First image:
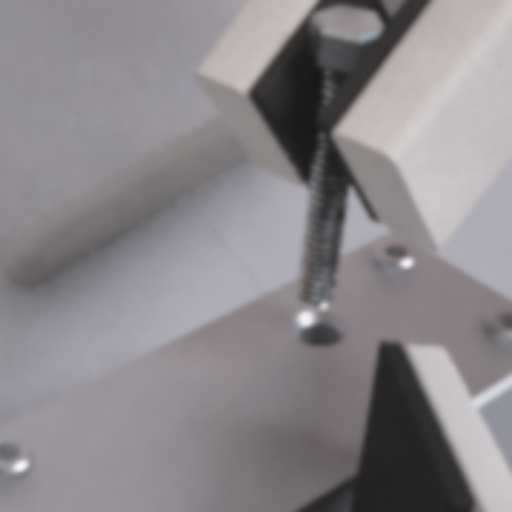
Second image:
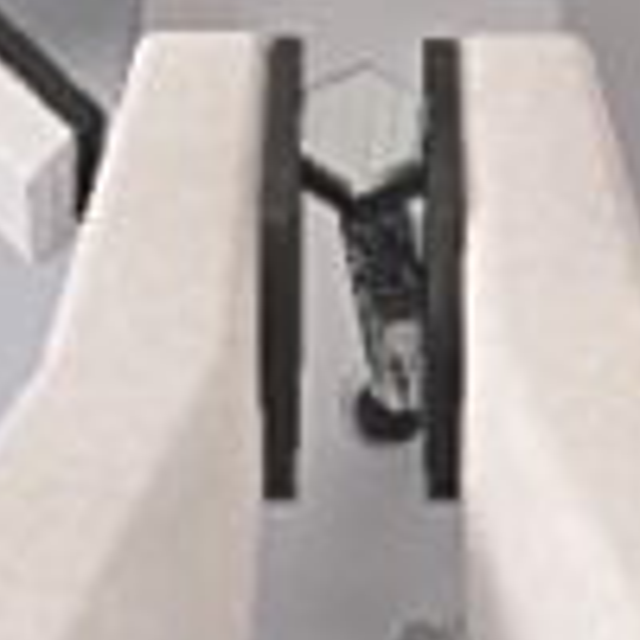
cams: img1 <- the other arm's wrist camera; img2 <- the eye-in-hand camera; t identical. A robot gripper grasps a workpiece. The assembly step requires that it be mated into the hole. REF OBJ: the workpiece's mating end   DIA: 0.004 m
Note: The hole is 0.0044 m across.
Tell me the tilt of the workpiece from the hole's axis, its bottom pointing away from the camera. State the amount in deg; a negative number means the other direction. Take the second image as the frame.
0
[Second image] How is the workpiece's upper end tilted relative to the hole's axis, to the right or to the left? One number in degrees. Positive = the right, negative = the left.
-5
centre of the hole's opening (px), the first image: [319, 328]
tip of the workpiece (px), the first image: [314, 298]
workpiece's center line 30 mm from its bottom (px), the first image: [348, 39]
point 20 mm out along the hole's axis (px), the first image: [328, 161]
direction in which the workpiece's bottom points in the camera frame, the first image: [0.00, 0.71, 0.71]
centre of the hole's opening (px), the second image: [390, 404]
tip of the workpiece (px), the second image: [405, 379]
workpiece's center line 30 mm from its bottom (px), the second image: [363, 143]
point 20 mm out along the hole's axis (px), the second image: [394, 258]
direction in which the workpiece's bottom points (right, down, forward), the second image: [0.08, 0.58, 0.81]
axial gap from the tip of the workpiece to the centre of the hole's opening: 4 mm
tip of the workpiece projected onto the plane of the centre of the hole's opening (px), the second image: [404, 403]
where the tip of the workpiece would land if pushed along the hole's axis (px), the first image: [313, 325]
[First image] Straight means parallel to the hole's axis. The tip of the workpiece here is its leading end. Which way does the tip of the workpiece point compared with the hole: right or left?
Left
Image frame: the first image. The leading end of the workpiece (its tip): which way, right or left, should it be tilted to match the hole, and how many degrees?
Right, 4°
